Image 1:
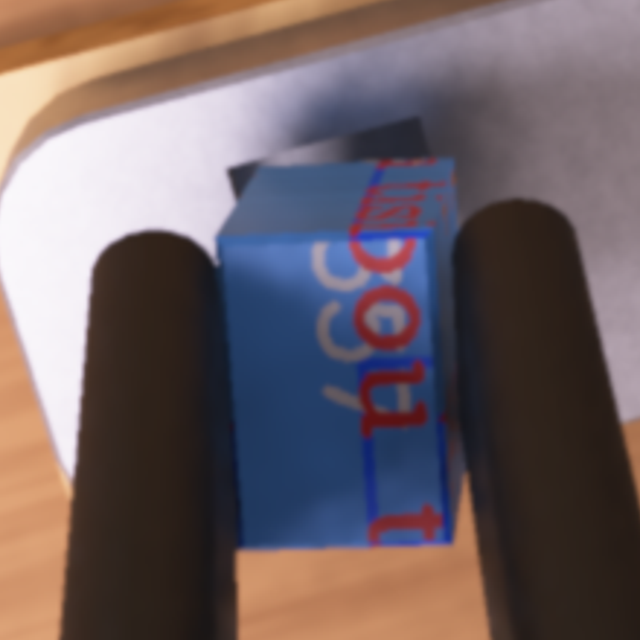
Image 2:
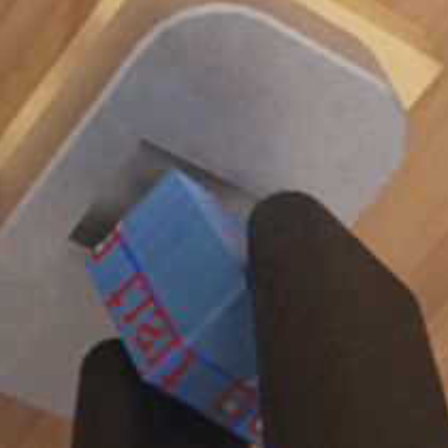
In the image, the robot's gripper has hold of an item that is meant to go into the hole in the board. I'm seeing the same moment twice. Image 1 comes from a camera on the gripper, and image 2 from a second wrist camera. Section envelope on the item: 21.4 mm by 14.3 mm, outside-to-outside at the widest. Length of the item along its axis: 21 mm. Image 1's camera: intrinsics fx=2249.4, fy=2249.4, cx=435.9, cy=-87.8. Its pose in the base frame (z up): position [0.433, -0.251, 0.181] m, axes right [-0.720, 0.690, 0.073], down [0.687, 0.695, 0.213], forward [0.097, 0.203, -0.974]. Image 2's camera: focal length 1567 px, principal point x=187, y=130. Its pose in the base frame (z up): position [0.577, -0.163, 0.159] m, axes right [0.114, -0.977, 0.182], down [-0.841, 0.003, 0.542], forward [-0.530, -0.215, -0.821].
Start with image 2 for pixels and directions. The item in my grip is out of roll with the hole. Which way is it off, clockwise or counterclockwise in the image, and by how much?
Clockwise, by 11°.
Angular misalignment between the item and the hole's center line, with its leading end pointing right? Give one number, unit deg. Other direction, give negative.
-10
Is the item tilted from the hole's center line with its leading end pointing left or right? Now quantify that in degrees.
left, 10°
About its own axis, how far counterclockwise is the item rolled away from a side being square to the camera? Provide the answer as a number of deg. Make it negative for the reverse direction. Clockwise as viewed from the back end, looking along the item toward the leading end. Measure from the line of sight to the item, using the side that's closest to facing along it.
18
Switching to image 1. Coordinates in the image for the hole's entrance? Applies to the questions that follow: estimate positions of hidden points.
x=360, y=274
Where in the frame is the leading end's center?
x=366, y=301
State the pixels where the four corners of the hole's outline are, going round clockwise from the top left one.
x=224, y=167, x=419, y=115, x=491, y=378, x=302, y=430
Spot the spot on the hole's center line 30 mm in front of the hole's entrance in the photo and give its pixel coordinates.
x=378, y=449
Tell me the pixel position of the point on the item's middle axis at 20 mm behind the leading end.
x=335, y=388
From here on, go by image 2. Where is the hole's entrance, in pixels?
x=184, y=228
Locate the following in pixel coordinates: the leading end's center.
x=190, y=256
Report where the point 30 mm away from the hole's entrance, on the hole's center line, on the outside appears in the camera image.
x=239, y=410
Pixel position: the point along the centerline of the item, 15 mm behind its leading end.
x=240, y=338
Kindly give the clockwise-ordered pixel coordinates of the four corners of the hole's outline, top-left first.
x=143, y=138, x=299, y=217, x=222, y=309, x=66, y=238
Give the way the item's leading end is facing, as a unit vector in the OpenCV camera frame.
[-0.35, -0.50, 0.79]
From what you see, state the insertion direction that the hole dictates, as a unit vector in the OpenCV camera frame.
[-0.18, -0.54, 0.82]
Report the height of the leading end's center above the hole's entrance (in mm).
5.0 mm
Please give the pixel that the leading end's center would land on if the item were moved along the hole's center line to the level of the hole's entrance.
x=181, y=229
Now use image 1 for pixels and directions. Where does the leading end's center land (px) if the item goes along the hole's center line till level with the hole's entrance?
x=363, y=276
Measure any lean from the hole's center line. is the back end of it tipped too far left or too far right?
left
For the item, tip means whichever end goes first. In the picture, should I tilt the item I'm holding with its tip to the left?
Yes
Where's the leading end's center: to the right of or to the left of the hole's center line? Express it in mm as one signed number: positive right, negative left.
0.3
